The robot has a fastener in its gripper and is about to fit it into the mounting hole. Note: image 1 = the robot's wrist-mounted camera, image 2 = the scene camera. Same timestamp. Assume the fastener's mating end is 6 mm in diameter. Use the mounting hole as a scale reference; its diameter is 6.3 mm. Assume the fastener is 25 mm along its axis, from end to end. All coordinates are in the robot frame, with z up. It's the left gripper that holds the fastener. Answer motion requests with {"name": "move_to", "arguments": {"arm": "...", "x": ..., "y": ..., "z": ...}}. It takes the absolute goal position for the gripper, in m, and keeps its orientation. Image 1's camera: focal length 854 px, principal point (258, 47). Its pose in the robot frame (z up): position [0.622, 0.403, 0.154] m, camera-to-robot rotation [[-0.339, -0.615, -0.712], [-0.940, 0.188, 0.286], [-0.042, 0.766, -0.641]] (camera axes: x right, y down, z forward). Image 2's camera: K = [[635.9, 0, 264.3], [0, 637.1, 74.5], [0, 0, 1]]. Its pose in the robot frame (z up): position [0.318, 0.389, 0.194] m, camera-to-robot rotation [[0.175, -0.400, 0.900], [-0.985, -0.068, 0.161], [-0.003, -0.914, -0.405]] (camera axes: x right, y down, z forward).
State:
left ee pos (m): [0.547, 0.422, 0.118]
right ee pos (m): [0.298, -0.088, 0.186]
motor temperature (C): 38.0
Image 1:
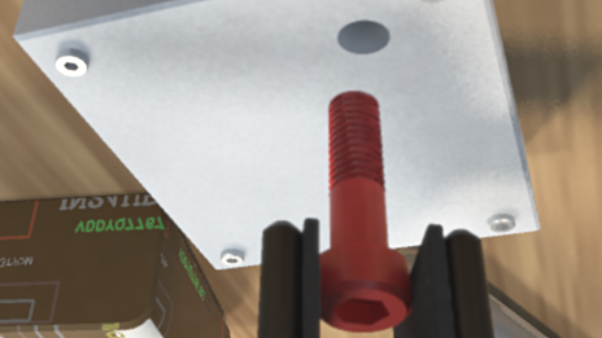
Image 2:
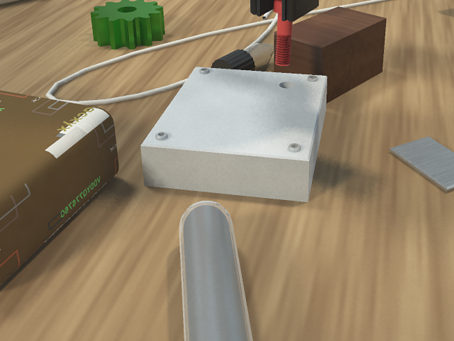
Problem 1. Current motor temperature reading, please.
38.0 C
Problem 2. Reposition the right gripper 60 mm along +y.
{"name": "move_to", "arguments": {"arm": "right", "x": 0.298, "y": -0.028, "z": 0.186}}
